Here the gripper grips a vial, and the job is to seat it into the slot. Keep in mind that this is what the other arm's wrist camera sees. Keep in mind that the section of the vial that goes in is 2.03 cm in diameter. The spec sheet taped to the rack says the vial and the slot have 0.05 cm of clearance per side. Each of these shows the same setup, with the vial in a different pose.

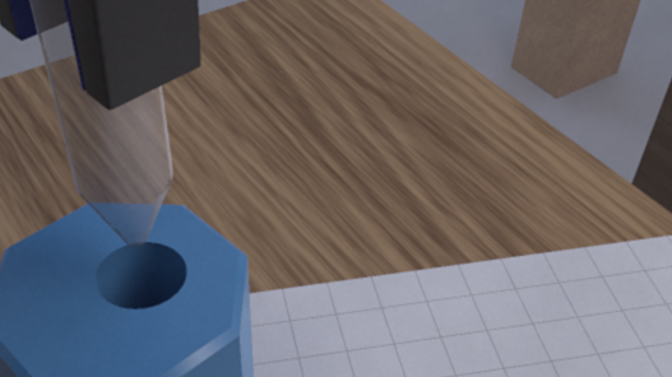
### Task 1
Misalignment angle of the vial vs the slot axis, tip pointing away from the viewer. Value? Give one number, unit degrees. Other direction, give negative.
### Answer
0
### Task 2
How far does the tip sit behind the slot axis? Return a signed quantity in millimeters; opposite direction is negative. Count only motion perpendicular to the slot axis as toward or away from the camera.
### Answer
0
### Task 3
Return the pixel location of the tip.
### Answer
x=135, y=238
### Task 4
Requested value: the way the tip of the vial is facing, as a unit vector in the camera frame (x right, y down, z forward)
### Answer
[0.02, 0.69, 0.73]
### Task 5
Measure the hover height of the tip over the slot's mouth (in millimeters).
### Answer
12

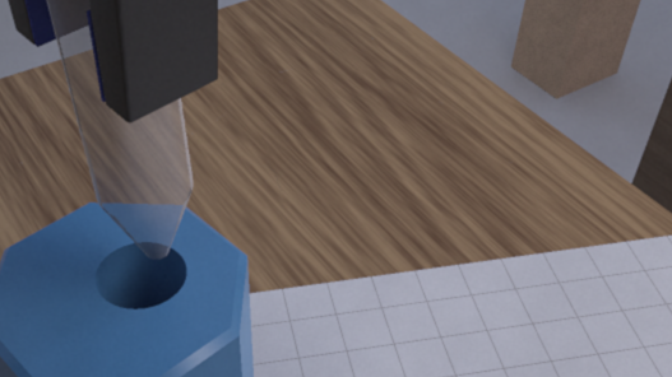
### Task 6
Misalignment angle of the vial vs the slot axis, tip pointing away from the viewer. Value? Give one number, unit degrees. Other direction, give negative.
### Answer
-3
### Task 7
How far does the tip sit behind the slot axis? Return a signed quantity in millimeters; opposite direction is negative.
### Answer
-3
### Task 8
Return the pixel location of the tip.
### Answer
x=157, y=251
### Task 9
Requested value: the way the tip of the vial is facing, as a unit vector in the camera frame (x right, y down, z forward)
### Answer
[0.05, 0.72, 0.70]
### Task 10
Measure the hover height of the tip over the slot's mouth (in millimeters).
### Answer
9
